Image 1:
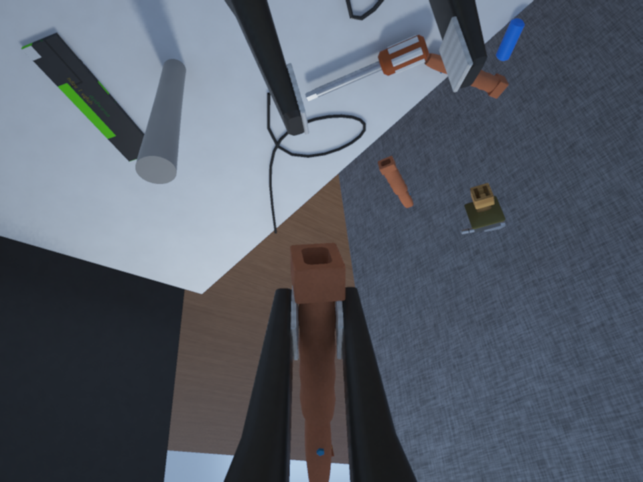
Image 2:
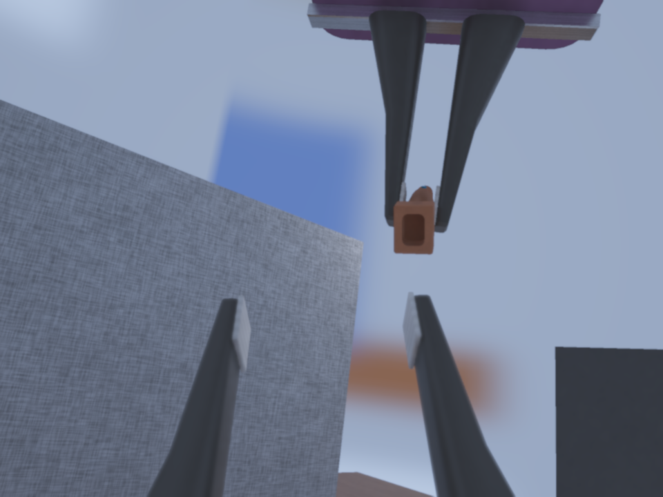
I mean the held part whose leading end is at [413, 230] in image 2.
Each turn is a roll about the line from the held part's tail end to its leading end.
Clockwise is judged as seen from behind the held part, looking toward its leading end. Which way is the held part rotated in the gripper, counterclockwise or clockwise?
clockwise
